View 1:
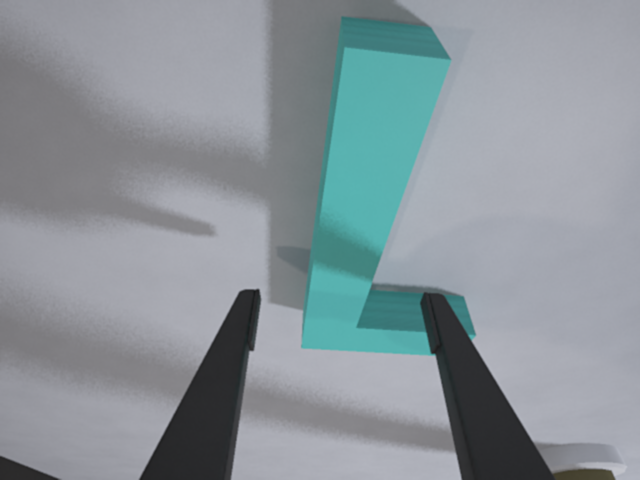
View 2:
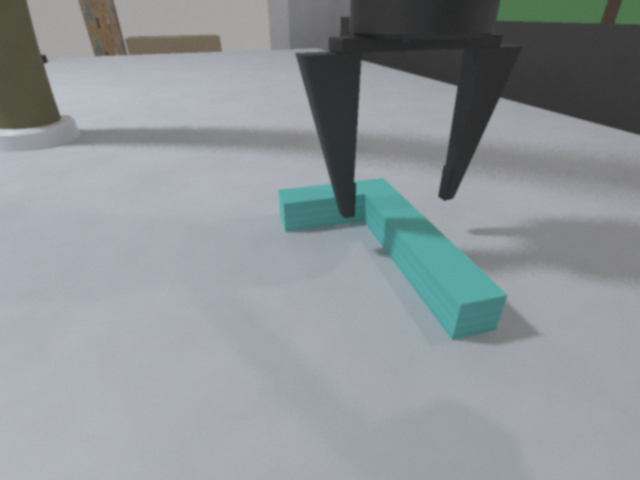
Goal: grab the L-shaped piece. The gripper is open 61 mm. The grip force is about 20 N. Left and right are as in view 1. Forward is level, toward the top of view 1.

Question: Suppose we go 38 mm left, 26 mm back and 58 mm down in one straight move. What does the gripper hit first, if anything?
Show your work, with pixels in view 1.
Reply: Path of the gripper's tip: [341, 295] to [265, 231]
Height above the table: 24 mm to -34 mm
After 31 mm, a finger hits the table at [374, 260].
Answer: The table
